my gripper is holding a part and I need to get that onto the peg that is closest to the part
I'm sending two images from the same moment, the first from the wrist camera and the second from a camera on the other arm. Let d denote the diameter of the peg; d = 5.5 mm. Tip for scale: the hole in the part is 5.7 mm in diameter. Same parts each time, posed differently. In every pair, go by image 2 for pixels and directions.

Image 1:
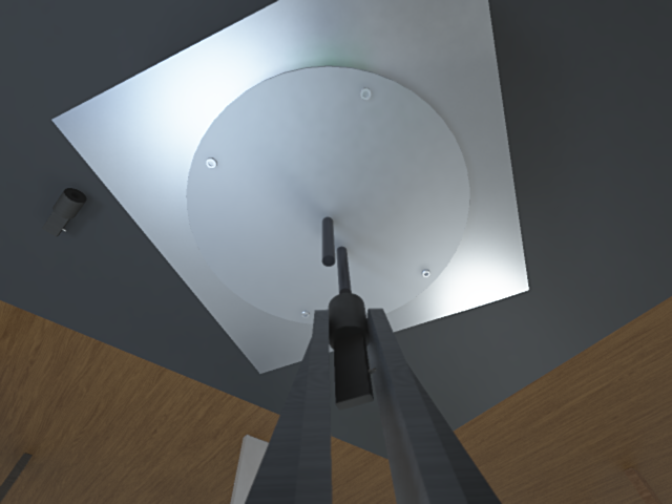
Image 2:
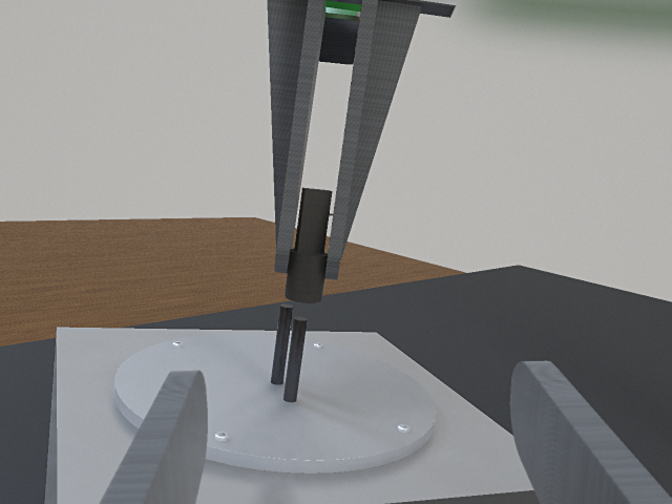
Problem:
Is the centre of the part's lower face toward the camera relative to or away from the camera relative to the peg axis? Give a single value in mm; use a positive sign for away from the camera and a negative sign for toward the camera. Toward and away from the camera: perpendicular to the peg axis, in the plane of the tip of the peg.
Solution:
0
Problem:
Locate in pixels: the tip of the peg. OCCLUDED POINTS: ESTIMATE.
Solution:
(300, 318)
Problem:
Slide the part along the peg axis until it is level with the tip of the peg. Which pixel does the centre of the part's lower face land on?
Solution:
(300, 318)

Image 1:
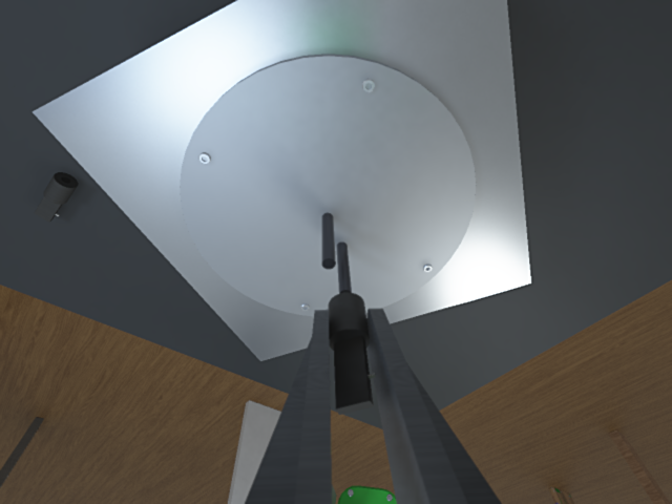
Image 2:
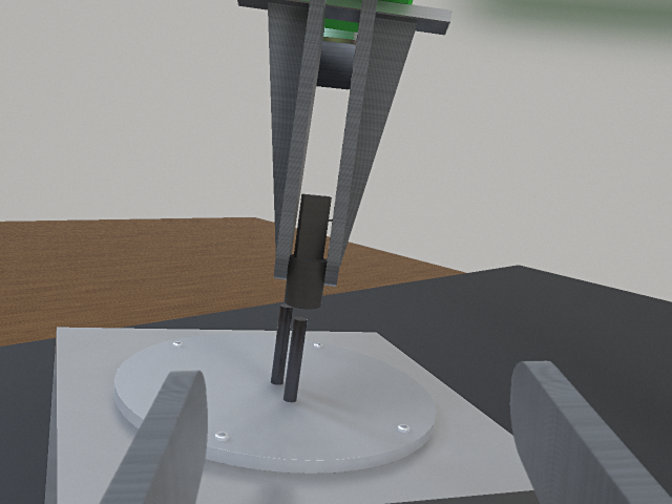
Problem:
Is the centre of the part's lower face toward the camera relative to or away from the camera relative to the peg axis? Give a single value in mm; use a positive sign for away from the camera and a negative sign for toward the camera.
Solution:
0
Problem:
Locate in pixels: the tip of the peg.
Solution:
(300, 318)
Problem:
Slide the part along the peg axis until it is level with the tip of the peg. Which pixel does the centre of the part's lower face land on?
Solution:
(300, 318)

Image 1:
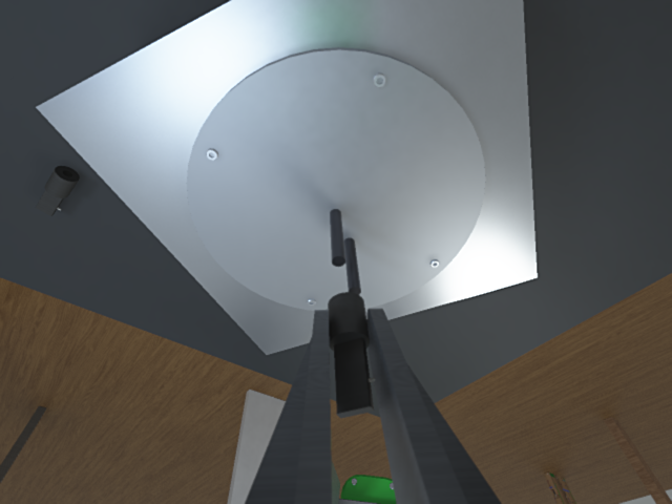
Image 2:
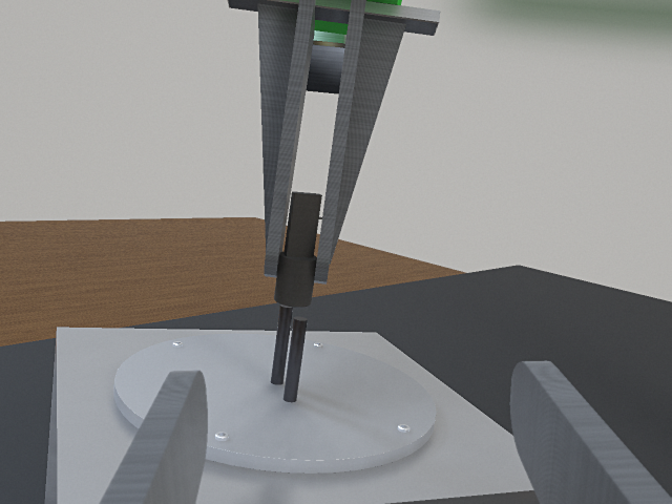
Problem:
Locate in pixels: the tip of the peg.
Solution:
(300, 318)
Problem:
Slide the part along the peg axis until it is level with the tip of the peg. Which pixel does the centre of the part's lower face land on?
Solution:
(290, 317)
